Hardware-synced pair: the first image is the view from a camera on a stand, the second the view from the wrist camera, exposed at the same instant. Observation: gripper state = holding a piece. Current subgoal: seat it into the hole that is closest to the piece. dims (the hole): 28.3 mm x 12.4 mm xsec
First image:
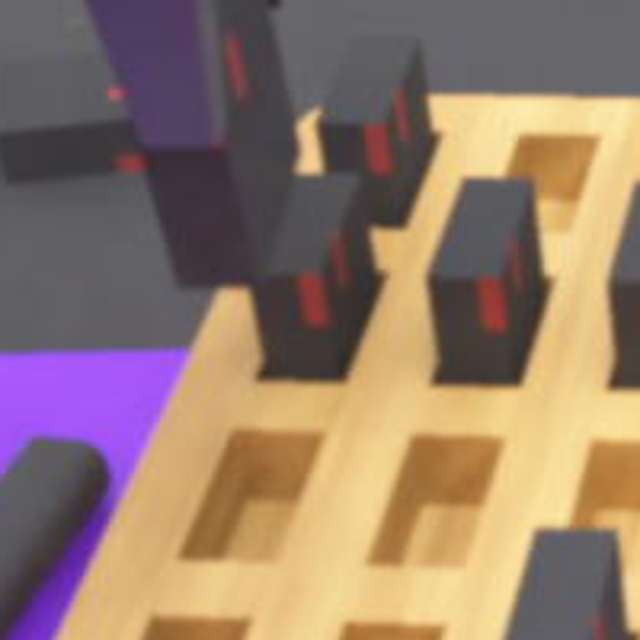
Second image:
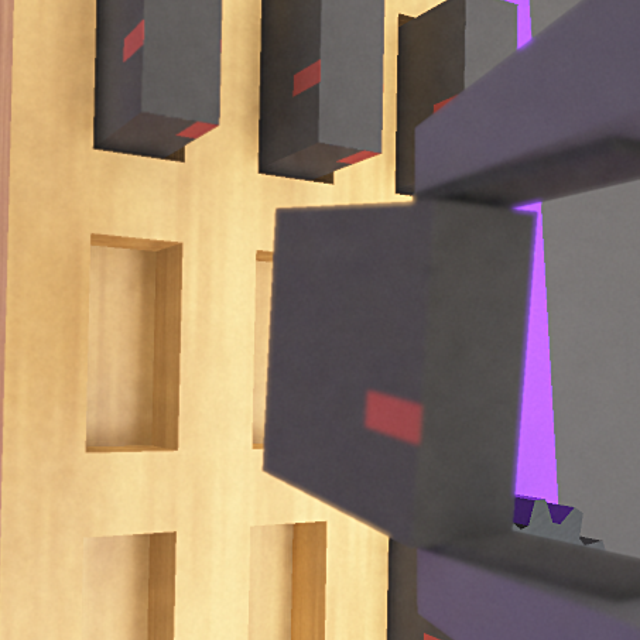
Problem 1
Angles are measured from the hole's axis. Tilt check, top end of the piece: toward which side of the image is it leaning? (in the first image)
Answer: Left
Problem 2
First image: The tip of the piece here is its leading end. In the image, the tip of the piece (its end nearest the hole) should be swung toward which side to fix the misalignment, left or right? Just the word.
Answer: left
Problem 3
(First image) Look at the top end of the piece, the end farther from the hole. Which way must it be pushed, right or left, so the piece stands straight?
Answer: Right
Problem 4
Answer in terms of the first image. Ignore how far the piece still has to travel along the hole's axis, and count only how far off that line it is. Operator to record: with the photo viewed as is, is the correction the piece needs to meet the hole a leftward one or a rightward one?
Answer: Leftward
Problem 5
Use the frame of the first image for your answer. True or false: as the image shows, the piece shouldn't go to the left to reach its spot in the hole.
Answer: False
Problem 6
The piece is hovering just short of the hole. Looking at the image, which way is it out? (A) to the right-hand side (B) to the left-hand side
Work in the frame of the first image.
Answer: A
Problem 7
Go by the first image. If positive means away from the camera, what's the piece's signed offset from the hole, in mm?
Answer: -2 mm
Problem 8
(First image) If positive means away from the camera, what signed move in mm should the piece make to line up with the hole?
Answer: +2 mm
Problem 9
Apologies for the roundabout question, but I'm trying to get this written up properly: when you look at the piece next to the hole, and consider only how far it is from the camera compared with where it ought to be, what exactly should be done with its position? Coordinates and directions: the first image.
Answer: Move it farther from the camera
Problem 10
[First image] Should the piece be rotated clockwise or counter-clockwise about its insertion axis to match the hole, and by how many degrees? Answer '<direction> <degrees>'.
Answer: clockwise 2
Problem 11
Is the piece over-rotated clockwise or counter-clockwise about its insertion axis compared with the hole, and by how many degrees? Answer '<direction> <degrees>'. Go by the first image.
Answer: counter-clockwise 2
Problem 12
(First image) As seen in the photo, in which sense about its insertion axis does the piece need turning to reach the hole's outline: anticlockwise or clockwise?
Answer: clockwise
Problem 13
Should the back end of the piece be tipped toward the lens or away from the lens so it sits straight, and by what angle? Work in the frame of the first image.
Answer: Away from the lens, 7°
